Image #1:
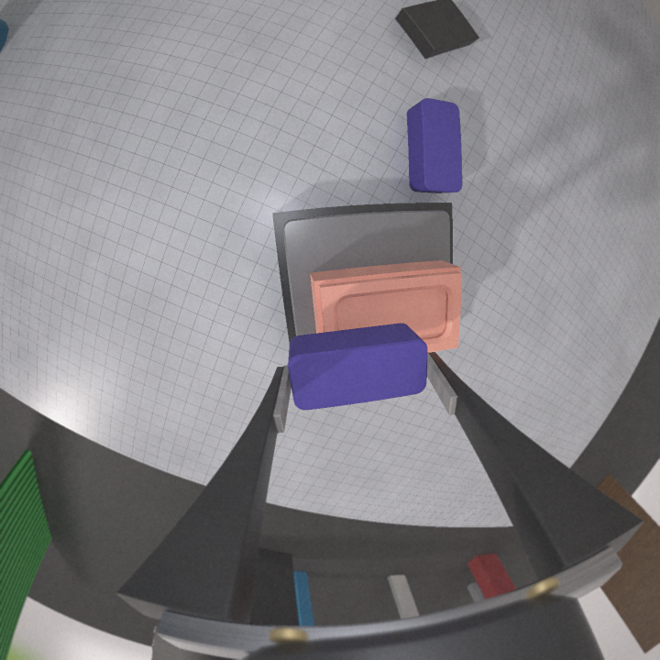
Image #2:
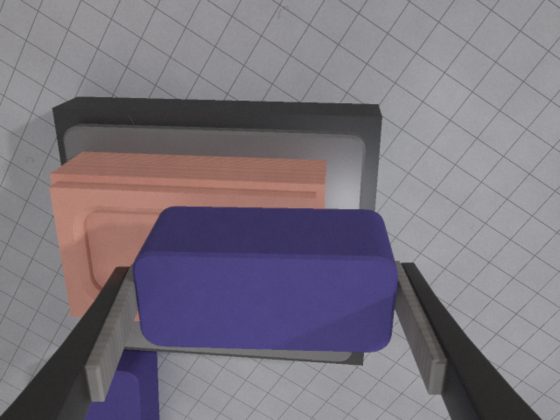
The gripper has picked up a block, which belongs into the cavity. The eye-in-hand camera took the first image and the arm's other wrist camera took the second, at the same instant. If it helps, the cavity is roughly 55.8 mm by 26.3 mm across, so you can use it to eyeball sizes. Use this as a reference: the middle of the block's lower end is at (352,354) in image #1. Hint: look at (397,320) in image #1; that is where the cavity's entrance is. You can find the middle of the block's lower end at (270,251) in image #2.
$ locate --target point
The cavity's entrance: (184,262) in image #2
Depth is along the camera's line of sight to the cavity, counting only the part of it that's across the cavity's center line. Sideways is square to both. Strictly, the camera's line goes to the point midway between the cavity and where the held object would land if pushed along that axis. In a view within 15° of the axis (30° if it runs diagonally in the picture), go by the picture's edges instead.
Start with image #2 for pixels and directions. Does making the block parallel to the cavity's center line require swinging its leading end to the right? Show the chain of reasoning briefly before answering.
Leading end at (270,251)
20 mm back along its center line: (264,298)
If it were straight, that would be at (259,294)
The difference has a component of 6.7 px to the right
At about 4.78 px/mm, that's 6.7 / 4.78 = 1.4 mm
Its tail end leans asin(1.4 / 20) = 4° that way, so its leading end points to the left
Final answer: yes
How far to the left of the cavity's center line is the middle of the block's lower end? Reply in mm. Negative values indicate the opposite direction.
-19.2
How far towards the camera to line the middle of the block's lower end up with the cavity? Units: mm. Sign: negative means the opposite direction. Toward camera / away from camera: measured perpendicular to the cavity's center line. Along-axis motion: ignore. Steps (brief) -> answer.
Image #2: leading end at (270,251), cavity at (184,262)
Image #1: leading end at (352,354), cavity at (397,320)
Let g be the gap along the axis, d the offset away from image #2's camera, and s the offset to the right in image #2
s ≈ 19.2 mm
In image #2 it looks -12.0 mm out along the axis: 0.53 g + 0.84 d - 0.1 s = -12.0
In image #1 it looks -4.0 mm out along the axis: 0.47 g - 0.39 d - 0.79 s = -4.0
Solving: g = 9.1 mm, d = -17.7 mm
Final answer: -17.7
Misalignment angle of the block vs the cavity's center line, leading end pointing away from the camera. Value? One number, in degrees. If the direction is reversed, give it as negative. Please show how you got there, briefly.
If it were straight, the block would be seen about 28° from end-on
It's seen about 30° from end-on
Its tail end leans 30 - 28 = 2° further from the camera, so its leading end points nearer to the camera
Final answer: -2
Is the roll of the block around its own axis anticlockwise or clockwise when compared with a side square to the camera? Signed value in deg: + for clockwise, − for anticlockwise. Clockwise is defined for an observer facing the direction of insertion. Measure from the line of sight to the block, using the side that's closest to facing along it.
-7
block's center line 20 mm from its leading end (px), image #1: (360,374)
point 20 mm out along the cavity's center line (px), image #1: (413,336)
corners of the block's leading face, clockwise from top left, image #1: (289,337), (408,323), (408,368), (296,383)
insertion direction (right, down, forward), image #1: [-0.15, -0.36, 0.92]
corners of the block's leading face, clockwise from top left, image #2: (160,207), (382,211), (375,292), (168,287)
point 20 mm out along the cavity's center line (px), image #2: (161,302)
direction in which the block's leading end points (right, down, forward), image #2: [0.05, -0.43, 0.90]
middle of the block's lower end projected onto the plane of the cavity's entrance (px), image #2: (275,234)
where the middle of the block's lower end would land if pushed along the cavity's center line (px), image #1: (348,345)
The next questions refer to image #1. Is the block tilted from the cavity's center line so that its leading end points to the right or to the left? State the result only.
right
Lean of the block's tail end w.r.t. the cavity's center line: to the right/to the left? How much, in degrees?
left, 3°
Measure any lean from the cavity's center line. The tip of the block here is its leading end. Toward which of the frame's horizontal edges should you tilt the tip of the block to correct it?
Toward the top edge
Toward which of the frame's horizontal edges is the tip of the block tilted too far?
Toward the bottom edge
